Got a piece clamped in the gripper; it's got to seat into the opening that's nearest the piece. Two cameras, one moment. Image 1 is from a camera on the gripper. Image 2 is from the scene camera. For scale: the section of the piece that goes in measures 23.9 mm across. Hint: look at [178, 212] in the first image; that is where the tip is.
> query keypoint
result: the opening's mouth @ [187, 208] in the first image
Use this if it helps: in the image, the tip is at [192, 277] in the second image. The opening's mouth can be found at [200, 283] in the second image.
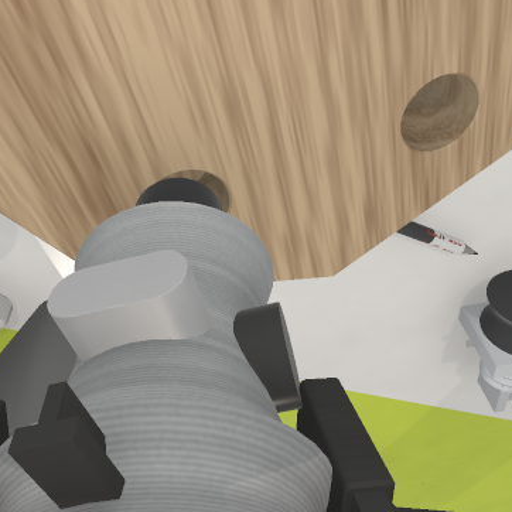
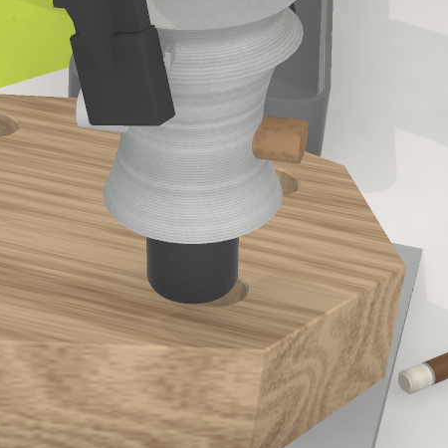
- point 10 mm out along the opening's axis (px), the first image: [194, 230]
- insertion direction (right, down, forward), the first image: [-0.23, -0.53, 0.82]
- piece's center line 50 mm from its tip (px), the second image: [192, 113]
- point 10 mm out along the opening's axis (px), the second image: [204, 249]
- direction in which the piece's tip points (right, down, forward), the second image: [0.05, 0.84, 0.54]
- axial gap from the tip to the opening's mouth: 2.4 mm
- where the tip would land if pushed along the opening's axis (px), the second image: [191, 285]
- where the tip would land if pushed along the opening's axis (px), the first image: [177, 206]
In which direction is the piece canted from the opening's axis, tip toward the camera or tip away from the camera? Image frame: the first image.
away
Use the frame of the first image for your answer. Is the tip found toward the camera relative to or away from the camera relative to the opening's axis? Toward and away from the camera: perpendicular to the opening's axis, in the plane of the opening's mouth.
toward
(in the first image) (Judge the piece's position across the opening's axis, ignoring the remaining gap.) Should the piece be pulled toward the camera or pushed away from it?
pushed
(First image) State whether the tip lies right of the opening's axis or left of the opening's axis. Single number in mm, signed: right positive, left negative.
-2.7
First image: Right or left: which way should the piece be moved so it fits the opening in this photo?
right
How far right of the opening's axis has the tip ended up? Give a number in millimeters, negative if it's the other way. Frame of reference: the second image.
-2.3
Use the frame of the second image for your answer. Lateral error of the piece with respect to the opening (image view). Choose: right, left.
Left
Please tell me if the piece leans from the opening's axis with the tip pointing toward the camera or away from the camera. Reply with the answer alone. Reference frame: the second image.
away
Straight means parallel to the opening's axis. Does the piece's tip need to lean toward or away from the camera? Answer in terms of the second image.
It needs to lean toward the camera.
